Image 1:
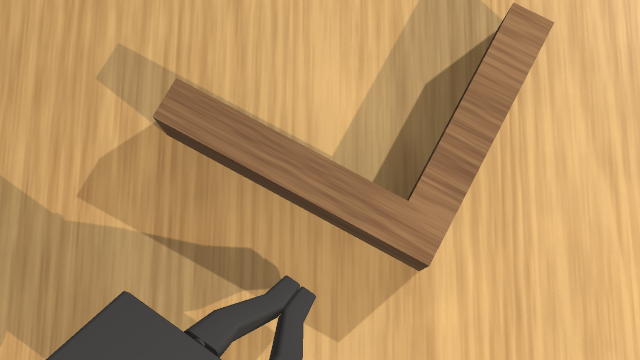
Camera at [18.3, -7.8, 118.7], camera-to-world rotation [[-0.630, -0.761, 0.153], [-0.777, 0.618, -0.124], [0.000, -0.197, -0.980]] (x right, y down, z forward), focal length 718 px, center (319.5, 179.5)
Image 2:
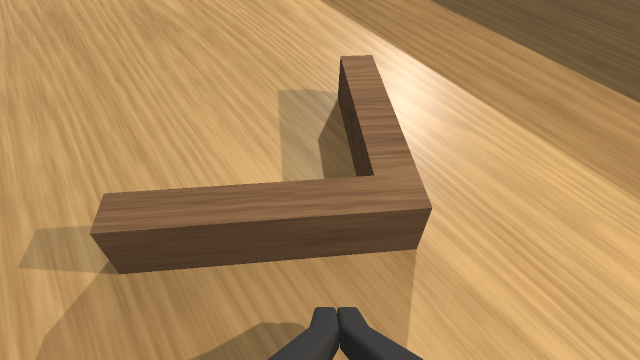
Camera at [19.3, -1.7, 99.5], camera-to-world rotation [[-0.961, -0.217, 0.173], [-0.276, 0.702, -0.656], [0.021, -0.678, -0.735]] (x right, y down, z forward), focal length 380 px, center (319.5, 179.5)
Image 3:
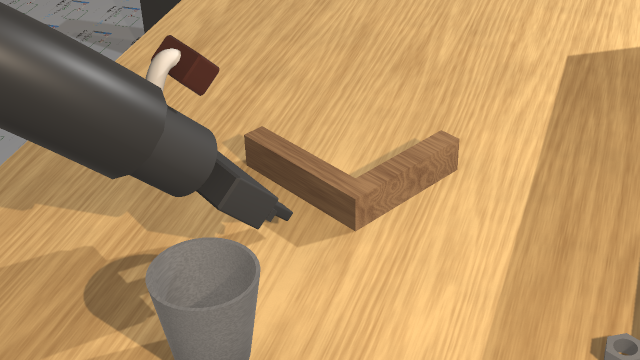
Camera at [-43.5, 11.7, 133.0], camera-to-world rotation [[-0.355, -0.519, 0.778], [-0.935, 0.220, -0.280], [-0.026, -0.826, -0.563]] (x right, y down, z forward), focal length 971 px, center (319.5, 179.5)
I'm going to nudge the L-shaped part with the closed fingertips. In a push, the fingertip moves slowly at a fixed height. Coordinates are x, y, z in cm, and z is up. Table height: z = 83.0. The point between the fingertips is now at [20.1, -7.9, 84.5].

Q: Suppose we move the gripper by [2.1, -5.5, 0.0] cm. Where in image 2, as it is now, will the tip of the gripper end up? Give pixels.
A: [322, 204]

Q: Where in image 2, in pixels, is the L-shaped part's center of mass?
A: [319, 175]

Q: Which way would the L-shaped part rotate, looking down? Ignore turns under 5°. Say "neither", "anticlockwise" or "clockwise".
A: neither

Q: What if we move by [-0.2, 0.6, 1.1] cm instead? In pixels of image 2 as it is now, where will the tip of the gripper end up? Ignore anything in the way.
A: [338, 323]

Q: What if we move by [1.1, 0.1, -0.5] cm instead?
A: [310, 318]

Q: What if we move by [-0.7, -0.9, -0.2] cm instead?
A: [357, 305]

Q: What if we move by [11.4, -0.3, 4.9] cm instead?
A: [41, 166]

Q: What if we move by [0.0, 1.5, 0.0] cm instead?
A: [326, 355]

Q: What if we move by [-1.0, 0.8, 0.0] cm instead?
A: [357, 344]
